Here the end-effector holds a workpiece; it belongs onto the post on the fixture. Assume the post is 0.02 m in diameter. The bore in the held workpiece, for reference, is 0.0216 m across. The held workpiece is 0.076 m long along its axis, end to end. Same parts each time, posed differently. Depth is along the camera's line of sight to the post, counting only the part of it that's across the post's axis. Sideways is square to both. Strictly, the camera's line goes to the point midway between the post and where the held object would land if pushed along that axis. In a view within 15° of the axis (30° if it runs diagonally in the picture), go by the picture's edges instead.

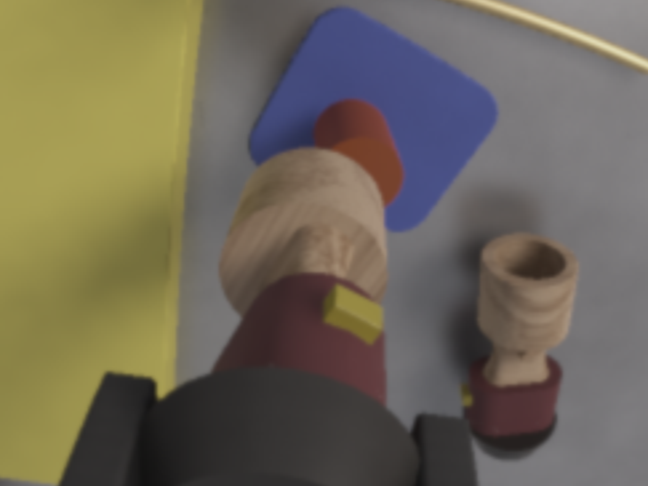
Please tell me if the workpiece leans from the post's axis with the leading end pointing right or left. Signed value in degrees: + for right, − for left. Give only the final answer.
+5.2
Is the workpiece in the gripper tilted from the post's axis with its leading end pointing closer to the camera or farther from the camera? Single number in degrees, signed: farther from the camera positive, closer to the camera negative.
+1.1

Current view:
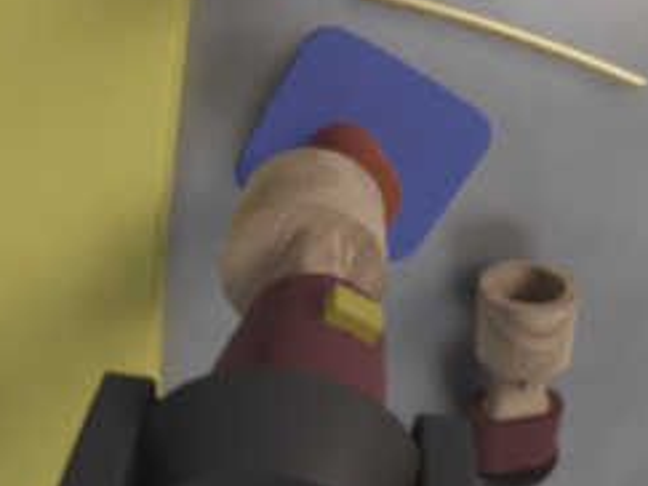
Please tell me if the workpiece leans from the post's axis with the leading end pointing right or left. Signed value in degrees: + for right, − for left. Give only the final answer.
+9.1
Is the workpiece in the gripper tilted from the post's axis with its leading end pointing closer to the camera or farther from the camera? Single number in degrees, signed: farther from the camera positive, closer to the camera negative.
-2.4

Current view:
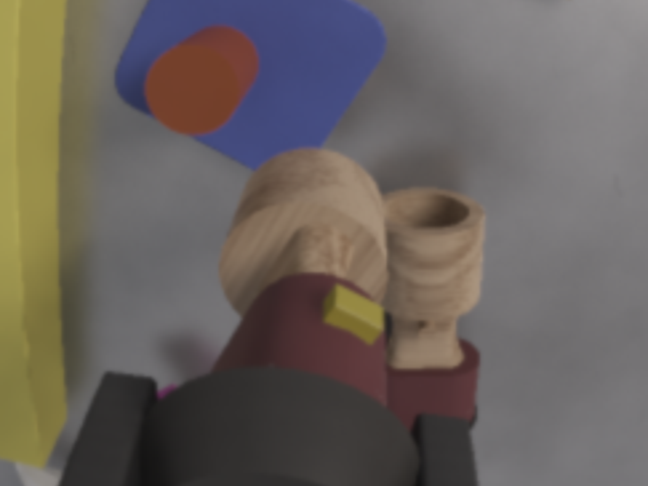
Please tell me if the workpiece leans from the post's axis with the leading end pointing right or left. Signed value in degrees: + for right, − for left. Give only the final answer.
-1.4
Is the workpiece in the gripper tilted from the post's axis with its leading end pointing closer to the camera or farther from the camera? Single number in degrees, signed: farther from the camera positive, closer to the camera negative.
-2.9

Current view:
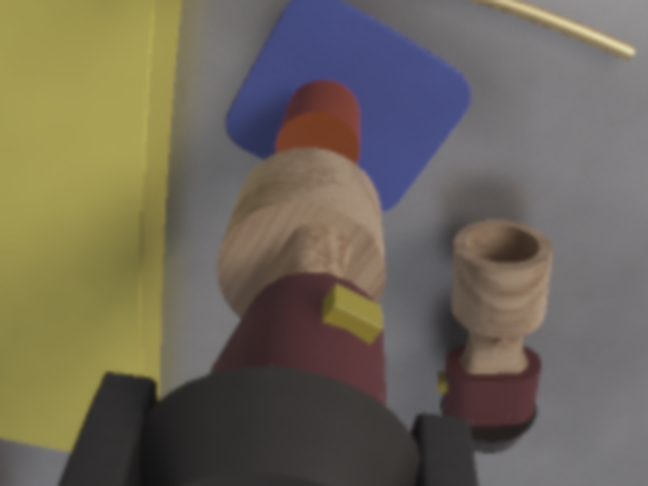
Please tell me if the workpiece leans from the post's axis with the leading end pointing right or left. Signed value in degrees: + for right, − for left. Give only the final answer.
-0.6
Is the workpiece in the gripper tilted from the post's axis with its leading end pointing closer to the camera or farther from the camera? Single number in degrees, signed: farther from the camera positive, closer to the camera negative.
-0.2

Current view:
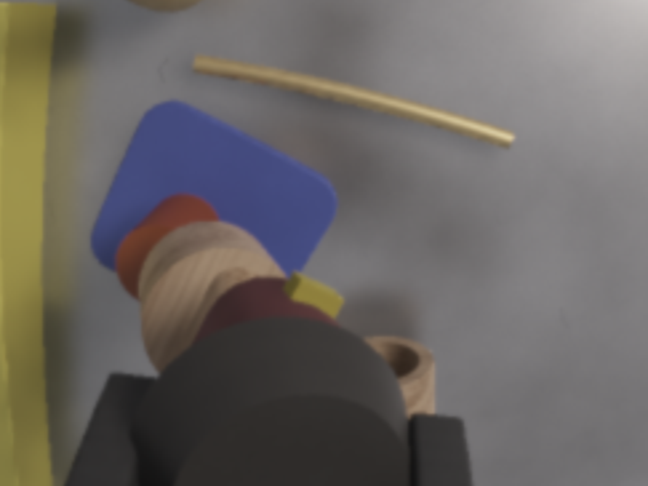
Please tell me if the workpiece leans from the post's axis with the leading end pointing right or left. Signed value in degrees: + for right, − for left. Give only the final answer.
-12.4
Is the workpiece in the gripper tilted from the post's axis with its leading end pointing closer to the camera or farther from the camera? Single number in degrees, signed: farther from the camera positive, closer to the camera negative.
+13.2
